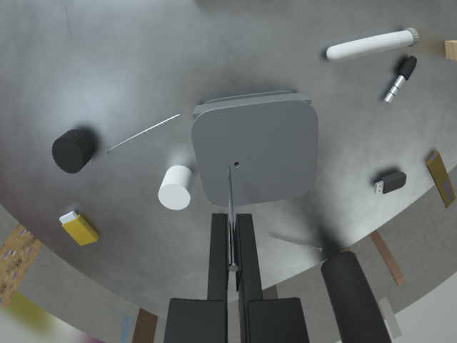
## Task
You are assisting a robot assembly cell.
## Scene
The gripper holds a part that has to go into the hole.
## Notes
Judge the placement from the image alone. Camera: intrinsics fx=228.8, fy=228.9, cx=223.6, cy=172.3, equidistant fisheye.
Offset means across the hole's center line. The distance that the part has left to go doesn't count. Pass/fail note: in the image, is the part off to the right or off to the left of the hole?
Off to the left

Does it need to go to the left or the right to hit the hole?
right

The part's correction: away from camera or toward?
Away from the camera.

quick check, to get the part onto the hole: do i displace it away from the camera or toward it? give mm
away from the camera, 6.8 mm

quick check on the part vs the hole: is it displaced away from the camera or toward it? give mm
toward the camera, 6.8 mm
